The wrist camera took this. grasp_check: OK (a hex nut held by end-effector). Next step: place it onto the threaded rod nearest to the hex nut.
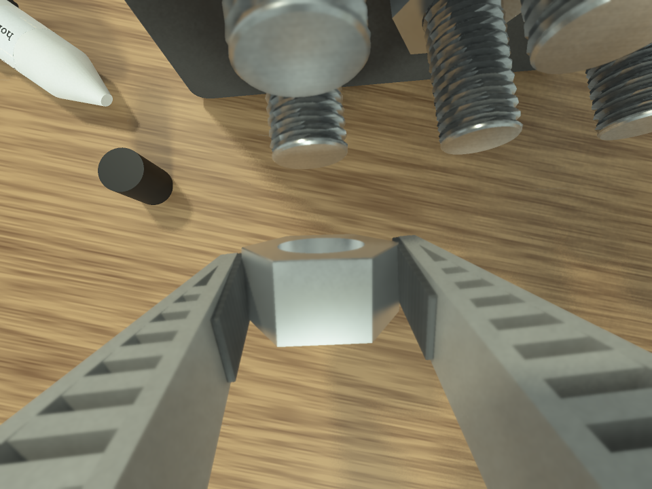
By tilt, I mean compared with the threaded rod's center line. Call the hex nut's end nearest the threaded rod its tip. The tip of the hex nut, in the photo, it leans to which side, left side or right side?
right

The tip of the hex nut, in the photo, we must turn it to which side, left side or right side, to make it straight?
left

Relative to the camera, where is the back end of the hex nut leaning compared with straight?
Away from the camera

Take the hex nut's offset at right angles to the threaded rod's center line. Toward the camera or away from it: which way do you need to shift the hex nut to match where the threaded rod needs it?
Away
